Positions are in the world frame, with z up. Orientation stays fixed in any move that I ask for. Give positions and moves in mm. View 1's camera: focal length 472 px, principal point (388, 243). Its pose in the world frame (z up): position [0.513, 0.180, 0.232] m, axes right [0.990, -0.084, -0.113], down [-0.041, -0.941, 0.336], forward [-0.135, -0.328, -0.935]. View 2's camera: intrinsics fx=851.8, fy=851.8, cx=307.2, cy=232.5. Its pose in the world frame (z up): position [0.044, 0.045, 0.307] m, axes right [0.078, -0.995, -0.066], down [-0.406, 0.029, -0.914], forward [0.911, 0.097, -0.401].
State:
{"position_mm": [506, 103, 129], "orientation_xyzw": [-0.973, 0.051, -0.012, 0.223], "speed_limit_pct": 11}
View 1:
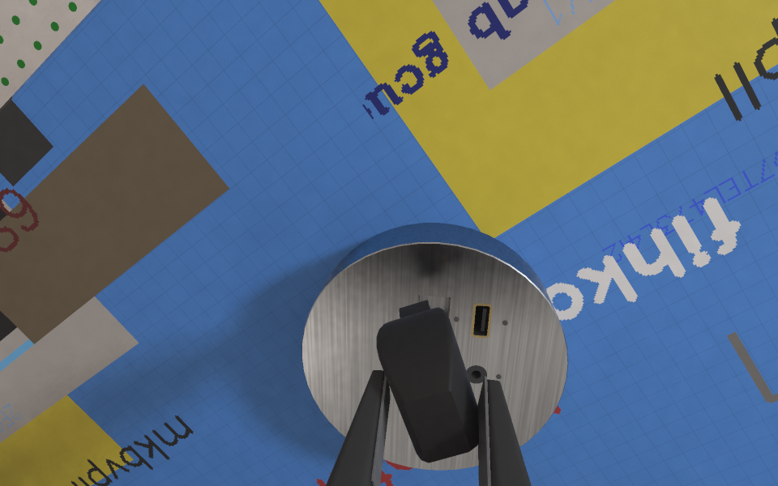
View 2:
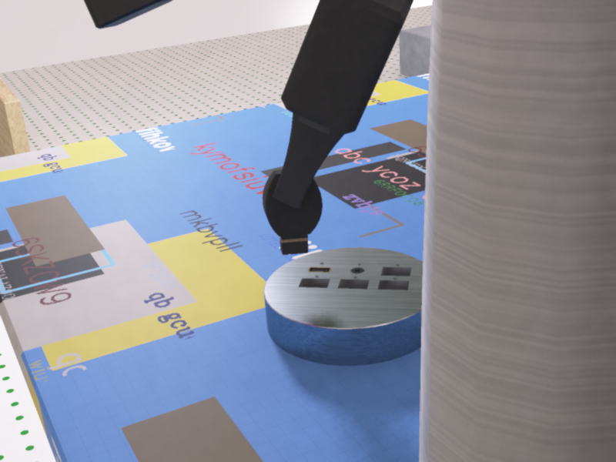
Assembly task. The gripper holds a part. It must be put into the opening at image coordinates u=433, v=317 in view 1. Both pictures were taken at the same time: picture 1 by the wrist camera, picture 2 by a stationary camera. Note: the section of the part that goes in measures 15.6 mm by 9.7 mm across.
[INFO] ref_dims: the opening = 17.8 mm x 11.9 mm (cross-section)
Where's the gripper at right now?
[506, 103, 129]

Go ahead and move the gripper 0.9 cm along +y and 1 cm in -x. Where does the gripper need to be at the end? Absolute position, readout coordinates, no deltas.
[496, 112, 129]

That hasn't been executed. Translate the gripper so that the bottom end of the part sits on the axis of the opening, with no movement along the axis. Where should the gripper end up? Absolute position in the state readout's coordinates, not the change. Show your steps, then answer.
Now at [506, 103, 129]
Move by [3, -10, 0]
x: 506 + 3 = 509
y: 103 - 10 = 93
z: 129 + 0 = 129
Final answer: [509, 93, 129]
